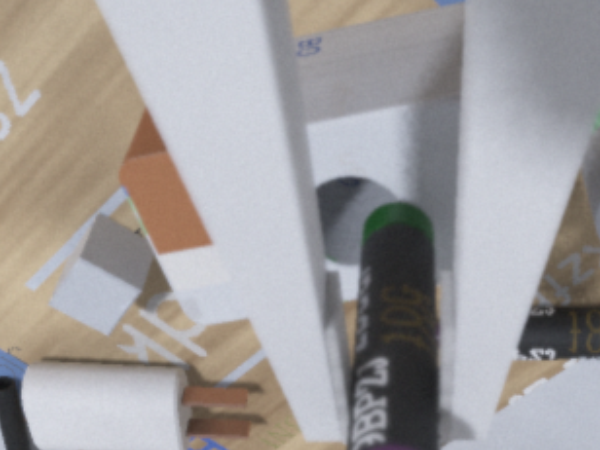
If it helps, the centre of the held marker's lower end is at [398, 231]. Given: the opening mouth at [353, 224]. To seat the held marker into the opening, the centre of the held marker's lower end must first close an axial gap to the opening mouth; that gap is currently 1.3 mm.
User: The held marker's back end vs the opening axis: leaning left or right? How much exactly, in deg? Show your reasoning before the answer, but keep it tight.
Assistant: Leading end at [398, 231]
50 mm back along its center line: [395, 397]
If it were straight, that would be at [397, 406]
The difference has a component of 2.6 px left
At about 6.25 px/mm, that's 2.6 / 6.25 = 0.4 mm
Its back end leans asin(0.4 / 50) = 0° that way
=> 0°
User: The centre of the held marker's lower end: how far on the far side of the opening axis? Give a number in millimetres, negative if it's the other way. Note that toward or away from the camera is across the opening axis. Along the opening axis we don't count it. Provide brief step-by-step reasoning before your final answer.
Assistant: Leading end at [398, 231], opening at [353, 224]
Gap along the axis ≈ 1.3 mm
Pushed straight in, it lands at [398, 227]
Its miss has a component of 0.4 px to the far side
Scale that way ≈ 4.29 px/mm
Offset = 0.4 / 4.29 = 0.1 mm
=> 0.1
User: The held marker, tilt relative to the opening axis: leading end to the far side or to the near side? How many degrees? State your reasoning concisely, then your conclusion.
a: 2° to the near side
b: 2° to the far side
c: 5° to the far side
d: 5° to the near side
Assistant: Leading end at [398, 231]
50 mm back along its center line: [395, 397]
If it were straight, that would be at [397, 406]
The difference has a component of 8.4 px to the near side
At about 4.51 px/mm, that's 8.4 / 4.51 = 1.9 mm
Its back end leans asin(1.9 / 50) = 2° that way, so its leading end points to the far side
=> b
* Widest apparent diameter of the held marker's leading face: 61 px
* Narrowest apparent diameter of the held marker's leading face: 53 px
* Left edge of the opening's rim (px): [300, 221]
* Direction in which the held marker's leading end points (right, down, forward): [-0.02, -0.68, 0.73]
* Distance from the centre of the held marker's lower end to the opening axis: 9.0 mm
